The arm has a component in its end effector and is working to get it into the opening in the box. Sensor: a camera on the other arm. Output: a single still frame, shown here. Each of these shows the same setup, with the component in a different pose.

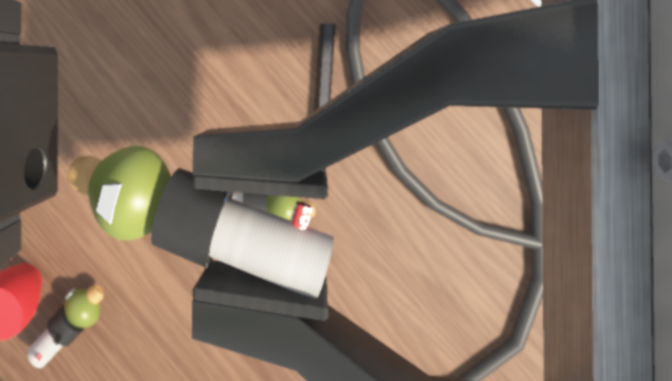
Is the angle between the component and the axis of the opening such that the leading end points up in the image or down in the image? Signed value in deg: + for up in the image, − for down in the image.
15
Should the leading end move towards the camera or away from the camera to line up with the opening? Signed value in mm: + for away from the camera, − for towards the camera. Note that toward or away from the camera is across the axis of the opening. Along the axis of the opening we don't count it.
-2
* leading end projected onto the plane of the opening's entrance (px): x=40, y=166
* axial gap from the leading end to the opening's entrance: 7 mm

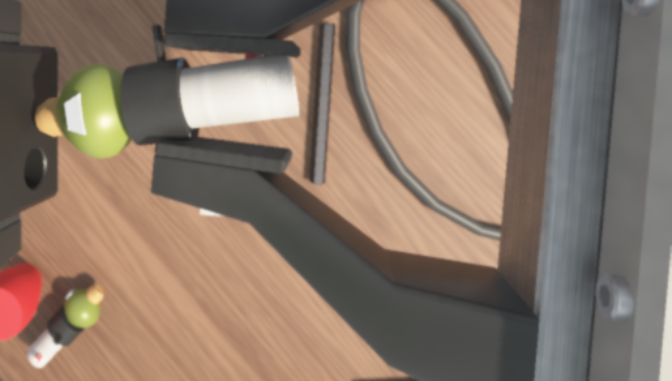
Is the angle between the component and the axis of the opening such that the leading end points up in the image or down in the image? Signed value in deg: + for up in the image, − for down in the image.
-9
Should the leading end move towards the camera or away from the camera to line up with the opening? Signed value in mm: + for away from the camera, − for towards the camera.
2
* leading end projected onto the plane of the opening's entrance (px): x=34, y=118
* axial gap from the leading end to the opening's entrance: 2 mm

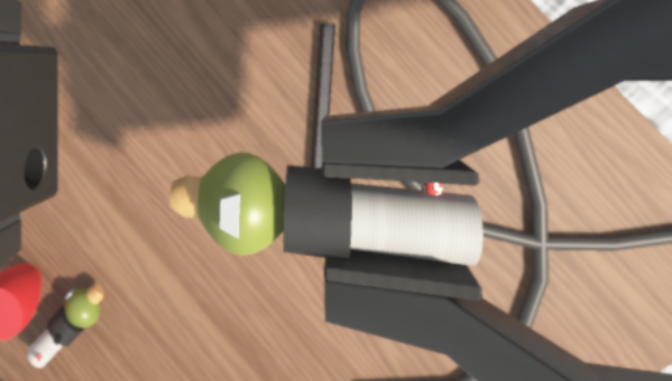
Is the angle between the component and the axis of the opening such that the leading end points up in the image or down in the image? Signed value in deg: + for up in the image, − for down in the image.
1
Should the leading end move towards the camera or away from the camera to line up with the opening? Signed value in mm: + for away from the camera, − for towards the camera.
-4
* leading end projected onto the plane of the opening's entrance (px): x=44, y=182
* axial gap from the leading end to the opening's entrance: 27 mm
